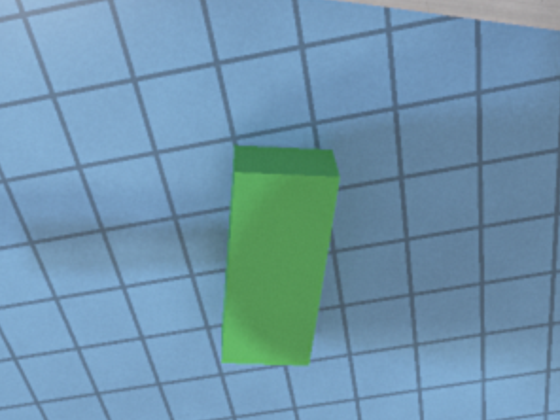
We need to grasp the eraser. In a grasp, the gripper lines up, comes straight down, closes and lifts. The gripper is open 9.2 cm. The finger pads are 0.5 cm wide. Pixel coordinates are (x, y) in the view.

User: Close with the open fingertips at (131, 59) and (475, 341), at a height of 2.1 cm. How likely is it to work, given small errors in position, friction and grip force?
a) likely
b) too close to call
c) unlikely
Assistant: c
